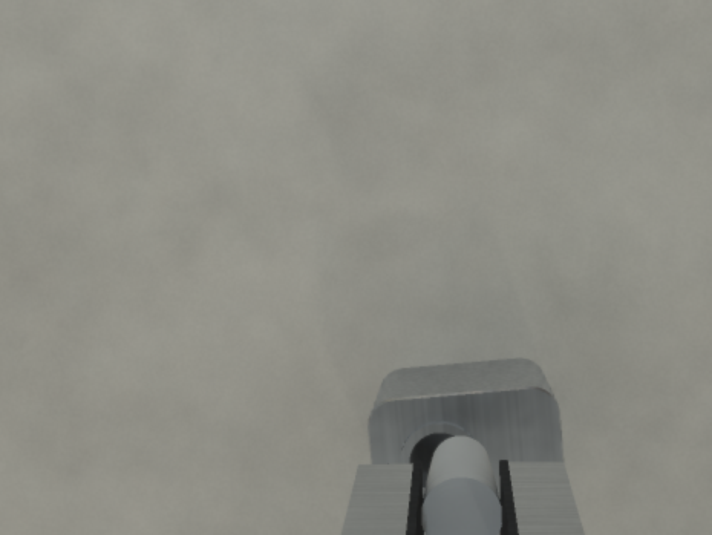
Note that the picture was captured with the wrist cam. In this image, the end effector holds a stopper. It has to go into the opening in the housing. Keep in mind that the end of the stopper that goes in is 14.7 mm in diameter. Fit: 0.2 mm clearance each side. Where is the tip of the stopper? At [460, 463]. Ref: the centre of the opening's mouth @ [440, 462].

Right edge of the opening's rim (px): [470, 463]
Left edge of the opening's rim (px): [409, 461]
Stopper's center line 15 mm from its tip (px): [461, 491]
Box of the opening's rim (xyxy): [409, 432, 470, 492]
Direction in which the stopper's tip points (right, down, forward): [0.02, -0.09, 1.00]
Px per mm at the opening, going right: 4.1
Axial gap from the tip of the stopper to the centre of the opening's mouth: 14 mm
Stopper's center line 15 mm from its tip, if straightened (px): [461, 491]
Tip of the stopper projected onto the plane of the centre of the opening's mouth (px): [460, 442]
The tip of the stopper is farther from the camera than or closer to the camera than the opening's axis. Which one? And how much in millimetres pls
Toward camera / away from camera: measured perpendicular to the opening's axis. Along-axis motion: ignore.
5 mm closer
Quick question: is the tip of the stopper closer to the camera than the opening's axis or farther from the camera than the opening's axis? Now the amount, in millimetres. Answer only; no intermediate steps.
5 mm closer
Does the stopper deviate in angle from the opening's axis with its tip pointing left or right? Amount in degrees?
0 deg
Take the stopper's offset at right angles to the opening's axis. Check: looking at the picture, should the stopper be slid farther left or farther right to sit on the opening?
Farther left
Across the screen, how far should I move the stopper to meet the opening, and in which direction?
5 mm to the left
